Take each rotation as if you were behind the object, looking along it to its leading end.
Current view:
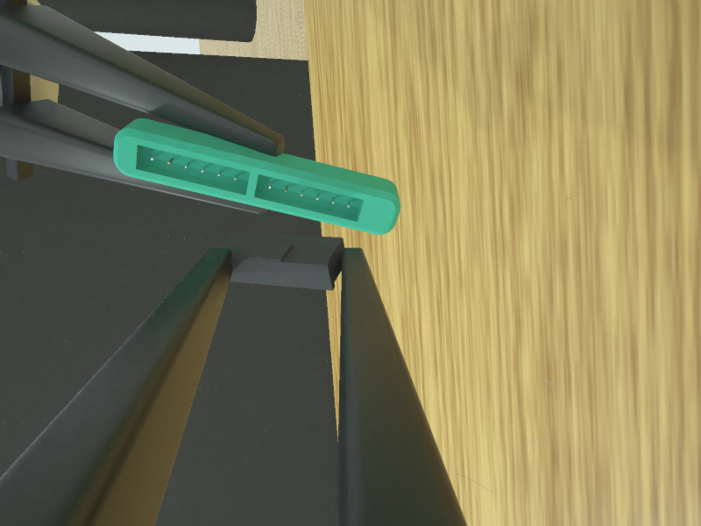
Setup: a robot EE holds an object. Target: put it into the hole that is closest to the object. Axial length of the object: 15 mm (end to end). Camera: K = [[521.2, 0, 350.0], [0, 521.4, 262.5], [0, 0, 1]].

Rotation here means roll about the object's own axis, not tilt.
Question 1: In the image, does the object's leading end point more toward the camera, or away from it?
away

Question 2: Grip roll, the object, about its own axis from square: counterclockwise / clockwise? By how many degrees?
counterclockwise, 9 degrees

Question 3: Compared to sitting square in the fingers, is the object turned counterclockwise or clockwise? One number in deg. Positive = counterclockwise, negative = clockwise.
9
